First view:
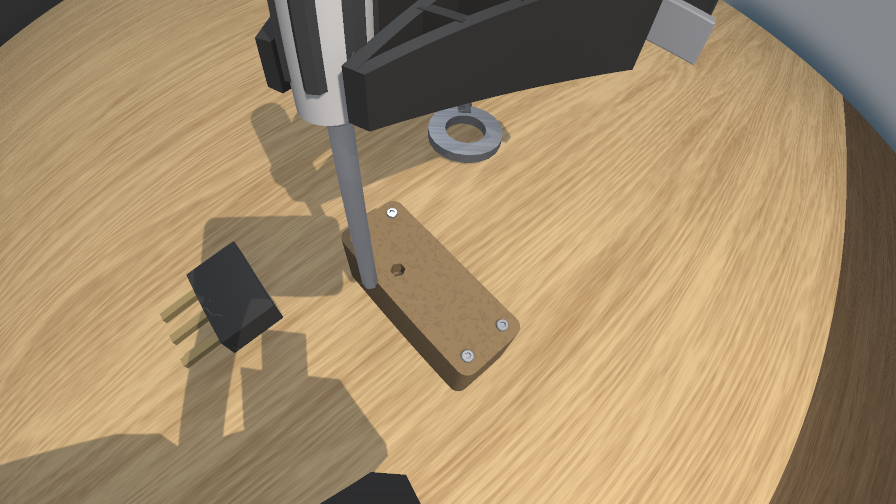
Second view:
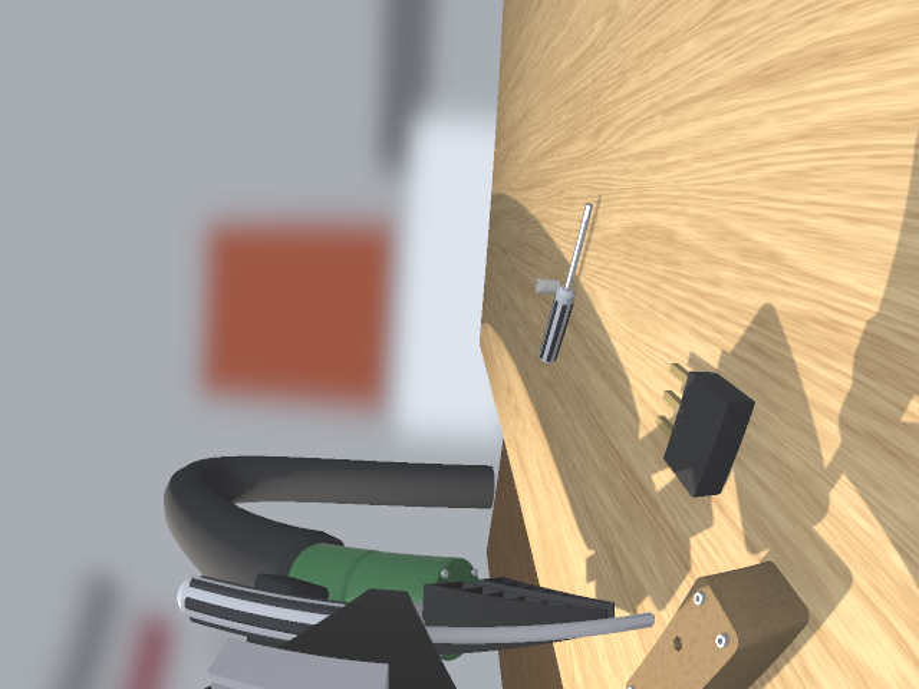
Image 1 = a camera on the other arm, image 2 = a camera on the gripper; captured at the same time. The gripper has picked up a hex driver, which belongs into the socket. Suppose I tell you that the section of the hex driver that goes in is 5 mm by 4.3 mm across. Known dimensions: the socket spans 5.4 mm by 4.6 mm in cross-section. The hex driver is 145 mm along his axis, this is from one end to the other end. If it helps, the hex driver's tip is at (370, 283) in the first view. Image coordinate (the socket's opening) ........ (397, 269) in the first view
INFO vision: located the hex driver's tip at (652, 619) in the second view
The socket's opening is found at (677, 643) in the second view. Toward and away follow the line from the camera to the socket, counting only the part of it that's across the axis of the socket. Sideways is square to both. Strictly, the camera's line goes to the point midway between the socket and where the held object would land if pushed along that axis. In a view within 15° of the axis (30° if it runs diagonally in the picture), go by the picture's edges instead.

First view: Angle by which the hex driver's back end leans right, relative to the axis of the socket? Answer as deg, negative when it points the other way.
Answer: 0
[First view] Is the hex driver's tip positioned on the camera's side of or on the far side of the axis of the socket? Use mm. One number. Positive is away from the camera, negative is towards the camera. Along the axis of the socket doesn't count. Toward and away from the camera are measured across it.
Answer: -6.0
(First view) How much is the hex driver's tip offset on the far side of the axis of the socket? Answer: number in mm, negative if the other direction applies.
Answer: -6.0
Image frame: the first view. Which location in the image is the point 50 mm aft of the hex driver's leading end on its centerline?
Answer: (350, 182)
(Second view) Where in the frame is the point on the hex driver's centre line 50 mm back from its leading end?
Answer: (494, 635)
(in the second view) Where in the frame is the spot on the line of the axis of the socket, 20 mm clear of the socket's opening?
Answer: (618, 655)
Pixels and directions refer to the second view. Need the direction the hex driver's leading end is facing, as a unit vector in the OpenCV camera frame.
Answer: [1.00, 0.06, 0.04]
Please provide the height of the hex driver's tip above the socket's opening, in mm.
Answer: 4.9 mm
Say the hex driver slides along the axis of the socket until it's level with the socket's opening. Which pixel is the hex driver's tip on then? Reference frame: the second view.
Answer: (665, 616)
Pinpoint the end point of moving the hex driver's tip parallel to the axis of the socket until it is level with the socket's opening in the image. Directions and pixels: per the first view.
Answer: (371, 289)
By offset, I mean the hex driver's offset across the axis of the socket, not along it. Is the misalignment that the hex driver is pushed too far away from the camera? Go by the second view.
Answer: Yes
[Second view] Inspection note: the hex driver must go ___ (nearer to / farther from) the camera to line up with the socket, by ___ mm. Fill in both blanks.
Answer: Nearer to, 5.8 mm
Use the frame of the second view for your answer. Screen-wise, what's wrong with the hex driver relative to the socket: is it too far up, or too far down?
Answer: It's too far up on the screen.
